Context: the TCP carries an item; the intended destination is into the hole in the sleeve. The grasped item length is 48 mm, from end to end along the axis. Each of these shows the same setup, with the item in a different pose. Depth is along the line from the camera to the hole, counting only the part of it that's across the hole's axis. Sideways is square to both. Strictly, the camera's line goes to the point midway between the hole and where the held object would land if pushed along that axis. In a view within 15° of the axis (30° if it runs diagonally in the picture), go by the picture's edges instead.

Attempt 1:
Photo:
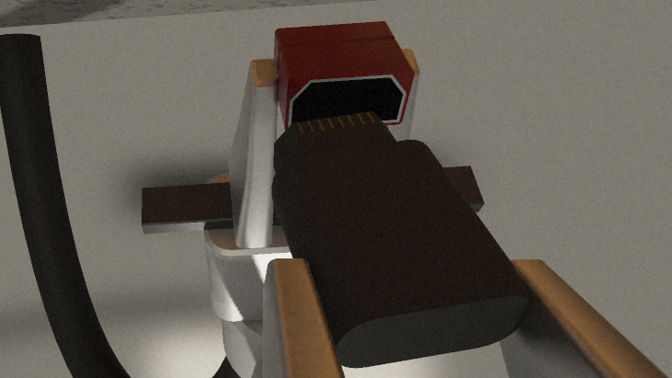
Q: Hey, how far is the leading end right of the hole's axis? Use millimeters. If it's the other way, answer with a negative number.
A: -5.7
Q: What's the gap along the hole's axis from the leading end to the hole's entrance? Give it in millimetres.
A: 11.6 mm

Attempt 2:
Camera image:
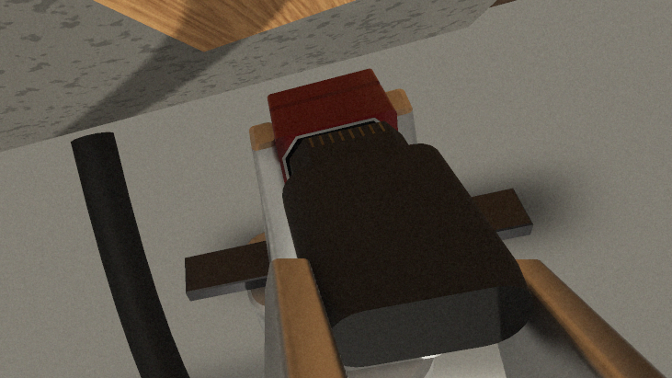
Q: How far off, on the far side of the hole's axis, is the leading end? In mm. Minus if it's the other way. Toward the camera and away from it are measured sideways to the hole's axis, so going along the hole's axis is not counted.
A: -4.6
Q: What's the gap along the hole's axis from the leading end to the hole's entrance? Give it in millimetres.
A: 8.2 mm

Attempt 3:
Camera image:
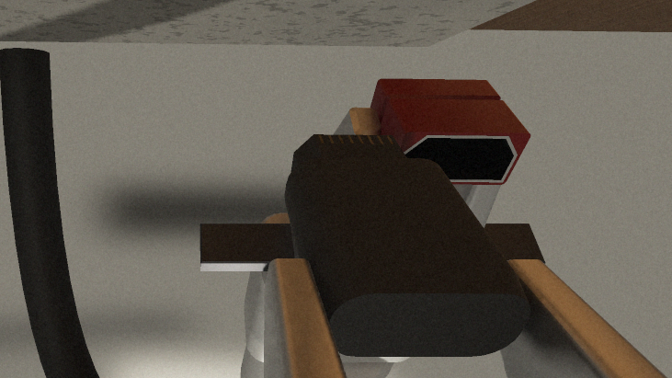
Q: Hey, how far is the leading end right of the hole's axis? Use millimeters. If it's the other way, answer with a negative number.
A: -19.1
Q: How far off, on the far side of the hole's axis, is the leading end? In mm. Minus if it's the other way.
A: -14.5
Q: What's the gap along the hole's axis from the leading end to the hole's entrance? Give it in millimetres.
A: 0.7 mm

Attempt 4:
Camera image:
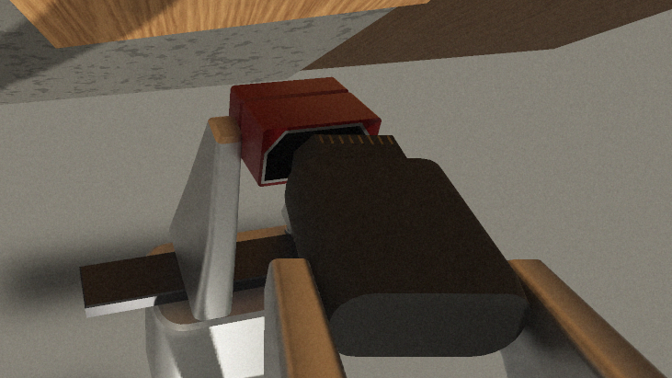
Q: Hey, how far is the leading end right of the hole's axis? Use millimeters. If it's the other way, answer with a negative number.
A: 3.8
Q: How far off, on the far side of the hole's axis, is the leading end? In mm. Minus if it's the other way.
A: 3.6
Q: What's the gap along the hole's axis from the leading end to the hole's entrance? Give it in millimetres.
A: 2.8 mm

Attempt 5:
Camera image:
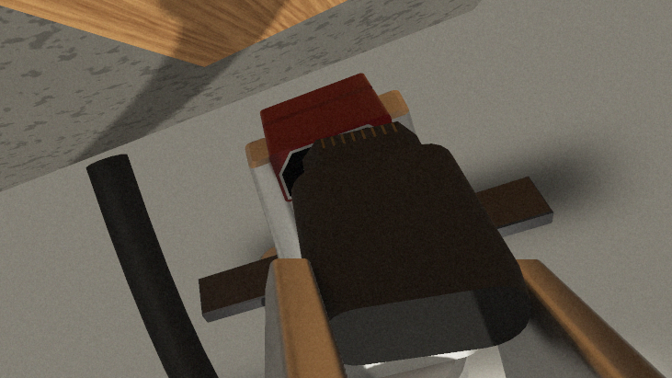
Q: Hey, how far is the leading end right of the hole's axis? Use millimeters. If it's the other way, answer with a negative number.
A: 5.1
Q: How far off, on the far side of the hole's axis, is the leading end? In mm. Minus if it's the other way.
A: -2.5
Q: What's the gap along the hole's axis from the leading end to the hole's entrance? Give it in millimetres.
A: 4.2 mm

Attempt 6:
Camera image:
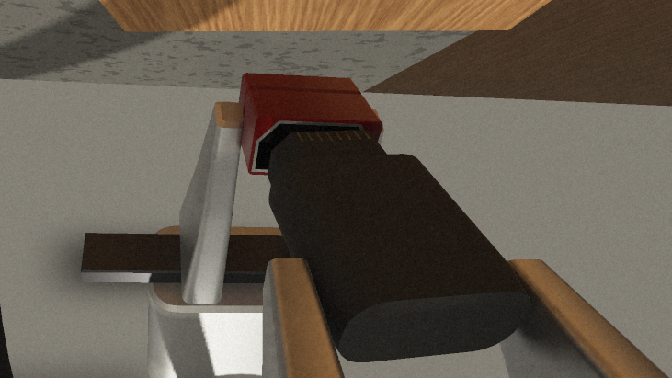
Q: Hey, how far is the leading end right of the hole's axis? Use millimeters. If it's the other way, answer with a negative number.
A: 1.5
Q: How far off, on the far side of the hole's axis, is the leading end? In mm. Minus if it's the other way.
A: 1.1
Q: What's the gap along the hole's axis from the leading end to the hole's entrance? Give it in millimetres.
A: 1.3 mm
